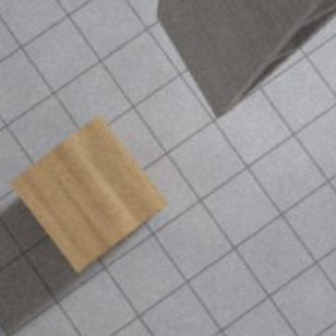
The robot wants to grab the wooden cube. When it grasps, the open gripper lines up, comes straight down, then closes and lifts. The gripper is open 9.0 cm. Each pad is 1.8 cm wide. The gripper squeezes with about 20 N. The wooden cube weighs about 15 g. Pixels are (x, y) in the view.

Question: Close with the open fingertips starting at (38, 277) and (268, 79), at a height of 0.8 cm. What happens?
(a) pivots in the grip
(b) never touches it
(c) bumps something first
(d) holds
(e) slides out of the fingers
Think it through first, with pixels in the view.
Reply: Way in: clear.
The fingers overlap it by 2.2 cm from their tips.
Width at the pads: 2.9 cm
Once gripped, the pads press on it head-on.
Weight: about 15 g
Center of mass: (91, 196), 0.9 cm horizontally from the middle of where it's gripped
The pads can hold that.
Answer: d
